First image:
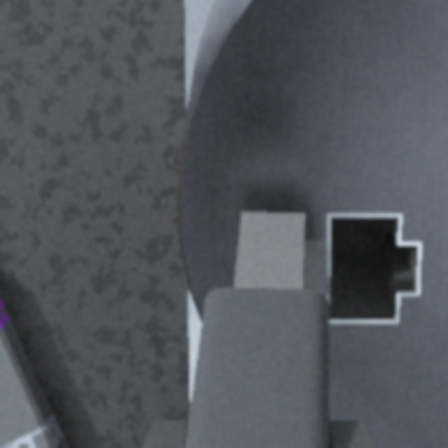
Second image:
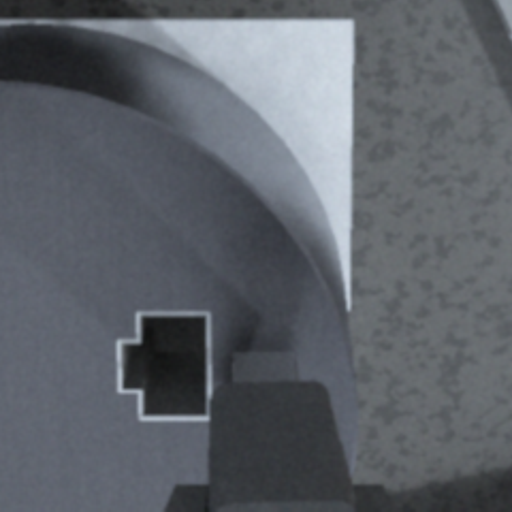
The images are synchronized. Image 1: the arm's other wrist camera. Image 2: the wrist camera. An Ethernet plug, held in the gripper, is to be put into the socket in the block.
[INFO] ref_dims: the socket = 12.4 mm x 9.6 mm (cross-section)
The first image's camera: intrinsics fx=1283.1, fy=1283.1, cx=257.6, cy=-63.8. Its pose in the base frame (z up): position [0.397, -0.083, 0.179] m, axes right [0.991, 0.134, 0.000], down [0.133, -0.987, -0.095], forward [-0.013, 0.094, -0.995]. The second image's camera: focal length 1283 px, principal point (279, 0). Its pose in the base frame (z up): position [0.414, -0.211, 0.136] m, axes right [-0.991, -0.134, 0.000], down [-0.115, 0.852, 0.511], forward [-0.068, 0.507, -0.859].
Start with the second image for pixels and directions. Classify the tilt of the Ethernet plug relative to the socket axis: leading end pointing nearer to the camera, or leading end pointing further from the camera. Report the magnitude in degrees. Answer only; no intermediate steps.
10 deg further
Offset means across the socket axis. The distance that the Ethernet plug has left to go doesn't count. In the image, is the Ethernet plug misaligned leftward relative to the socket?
No
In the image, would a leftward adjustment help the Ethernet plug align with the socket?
Yes
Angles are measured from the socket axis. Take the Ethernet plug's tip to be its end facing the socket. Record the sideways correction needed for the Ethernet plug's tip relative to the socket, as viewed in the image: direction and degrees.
Right, 2°
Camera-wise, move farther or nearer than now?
Nearer
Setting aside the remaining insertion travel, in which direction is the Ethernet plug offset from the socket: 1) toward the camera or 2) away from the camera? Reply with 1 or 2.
2
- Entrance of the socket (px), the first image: (363, 268)
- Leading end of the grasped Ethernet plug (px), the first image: (273, 257)
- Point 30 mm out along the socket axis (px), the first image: (391, 431)
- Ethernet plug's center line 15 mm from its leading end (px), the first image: (267, 352)
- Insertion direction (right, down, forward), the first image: [0.00, -0.22, 0.98]
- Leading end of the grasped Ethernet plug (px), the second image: (264, 403)
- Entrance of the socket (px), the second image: (174, 366)
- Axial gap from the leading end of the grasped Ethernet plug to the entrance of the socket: 2.9 mm
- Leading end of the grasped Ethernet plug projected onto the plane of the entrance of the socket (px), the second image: (264, 389)
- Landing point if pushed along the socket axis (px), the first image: (273, 244)
